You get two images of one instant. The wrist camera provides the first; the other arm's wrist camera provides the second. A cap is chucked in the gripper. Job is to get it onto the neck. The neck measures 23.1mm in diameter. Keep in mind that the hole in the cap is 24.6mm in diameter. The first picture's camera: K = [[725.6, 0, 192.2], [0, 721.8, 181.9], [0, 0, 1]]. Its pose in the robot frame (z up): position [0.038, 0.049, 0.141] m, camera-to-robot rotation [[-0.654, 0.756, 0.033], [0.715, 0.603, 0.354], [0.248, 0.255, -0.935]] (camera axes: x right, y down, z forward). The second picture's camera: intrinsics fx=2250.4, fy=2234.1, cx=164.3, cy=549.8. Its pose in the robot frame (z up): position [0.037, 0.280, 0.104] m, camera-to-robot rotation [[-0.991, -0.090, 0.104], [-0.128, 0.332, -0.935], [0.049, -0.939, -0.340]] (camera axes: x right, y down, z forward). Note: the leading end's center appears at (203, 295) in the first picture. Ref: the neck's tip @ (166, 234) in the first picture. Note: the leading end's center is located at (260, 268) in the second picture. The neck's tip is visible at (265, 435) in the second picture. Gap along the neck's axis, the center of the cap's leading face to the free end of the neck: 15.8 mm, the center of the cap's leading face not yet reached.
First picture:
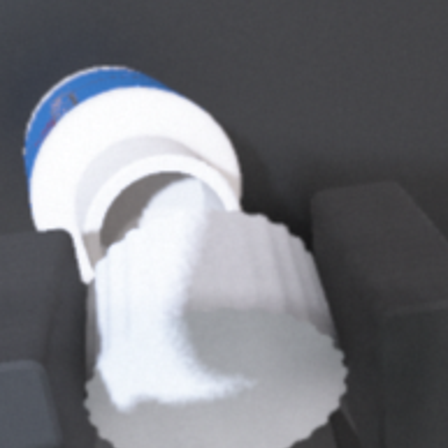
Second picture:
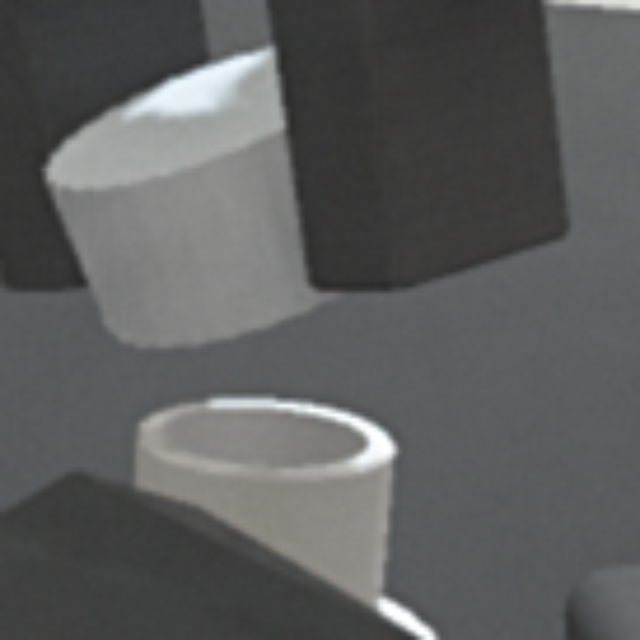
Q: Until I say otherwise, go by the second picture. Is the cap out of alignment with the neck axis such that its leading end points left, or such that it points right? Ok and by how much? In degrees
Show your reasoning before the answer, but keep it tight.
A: Leading end at (260, 268)
10 mm back along its center line: (221, 163)
If it were straight, that would be at (268, 153)
The difference has a component of 46.1 px left
At about 11.85 px/mm, that's 46.1 / 11.85 = 3.9 mm
Its rear end leans asin(3.9 / 10) = 23° that way, so its leading end points right
Answer: right, 23 degrees
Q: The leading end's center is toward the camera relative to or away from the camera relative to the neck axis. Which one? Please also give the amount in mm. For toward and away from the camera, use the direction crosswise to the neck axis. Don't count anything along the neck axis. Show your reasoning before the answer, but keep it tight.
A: The second picture: leading end at (260, 268), neck at (265, 435)
The first picture: leading end at (203, 295), neck at (166, 234)
Let g be the gap along the axis, d the offset away from the second picture's camera, and s the offset to the right in the second picture
s ≈ -1.4 mm
In the second picture it looks 14.4 mm out along the axis: 0.96 g + 0.29 d = 14.4
In the first picture it looks 8.8 mm out along the axis: 0.39 g - 0.86 d - 0.33 s = 8.8
Solving: g = 15.8 mm, d = -2.5 mm
Answer: toward, 2.5 mm
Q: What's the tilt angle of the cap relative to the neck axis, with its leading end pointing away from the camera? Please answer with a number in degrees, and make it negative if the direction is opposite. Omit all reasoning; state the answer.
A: 8
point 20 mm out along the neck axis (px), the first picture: (202, 290)
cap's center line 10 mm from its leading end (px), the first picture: (212, 361)
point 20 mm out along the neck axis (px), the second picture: (280, 215)
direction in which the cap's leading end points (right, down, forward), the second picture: [0.35, 0.84, 0.42]
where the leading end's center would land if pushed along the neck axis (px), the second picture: (249, 442)
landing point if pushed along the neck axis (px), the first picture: (174, 251)
